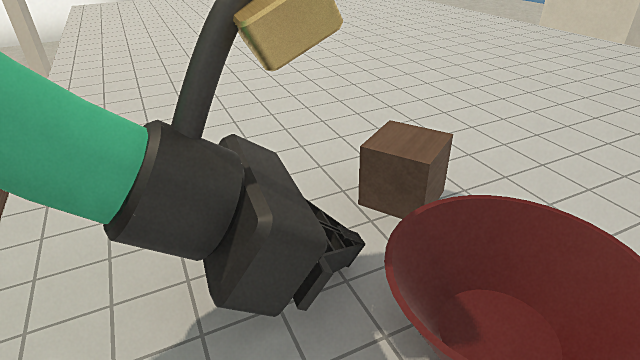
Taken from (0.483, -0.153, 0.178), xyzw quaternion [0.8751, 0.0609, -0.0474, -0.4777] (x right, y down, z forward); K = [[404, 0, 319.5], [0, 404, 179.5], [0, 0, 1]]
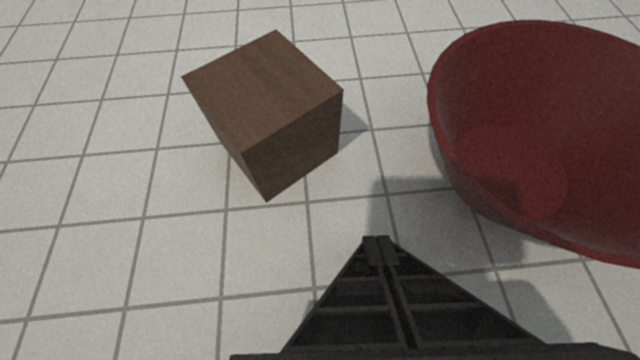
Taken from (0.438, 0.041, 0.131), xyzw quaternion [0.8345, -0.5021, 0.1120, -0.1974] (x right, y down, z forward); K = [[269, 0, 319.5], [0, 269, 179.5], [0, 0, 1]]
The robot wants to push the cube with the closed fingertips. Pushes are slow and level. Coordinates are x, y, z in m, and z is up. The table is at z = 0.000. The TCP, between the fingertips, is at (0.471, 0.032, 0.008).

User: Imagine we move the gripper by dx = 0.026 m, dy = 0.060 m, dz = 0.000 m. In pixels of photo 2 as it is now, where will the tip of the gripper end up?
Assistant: (289, 154)

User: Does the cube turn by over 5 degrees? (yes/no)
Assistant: no
